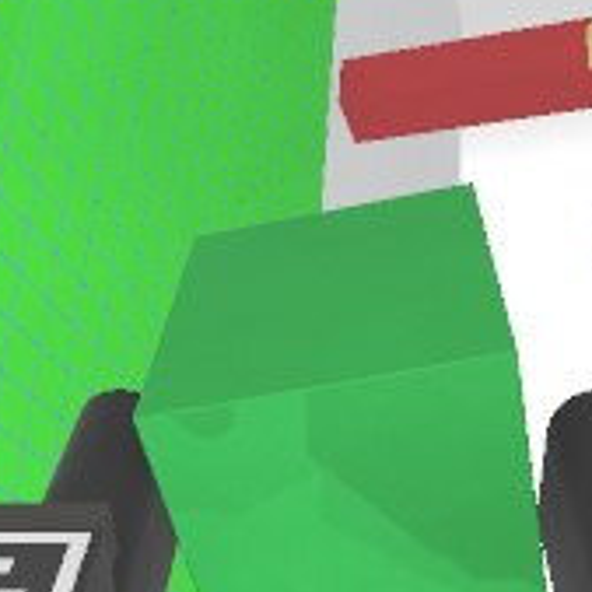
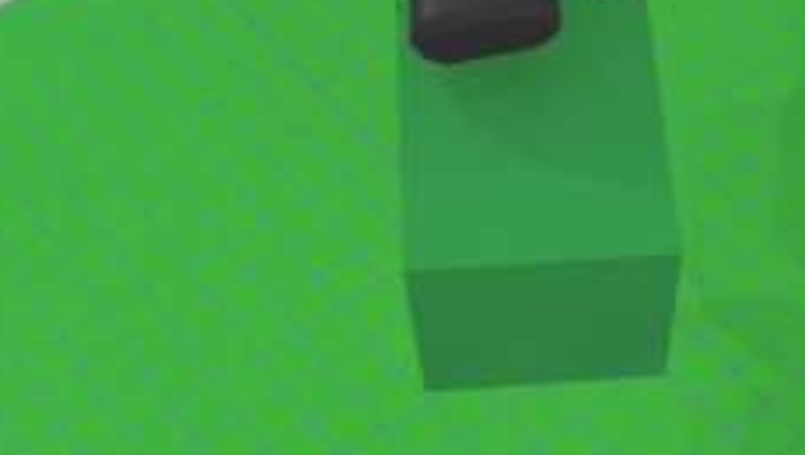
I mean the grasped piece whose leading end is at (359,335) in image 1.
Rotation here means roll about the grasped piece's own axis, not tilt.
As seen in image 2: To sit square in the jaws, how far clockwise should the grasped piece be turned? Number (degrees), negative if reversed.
-11
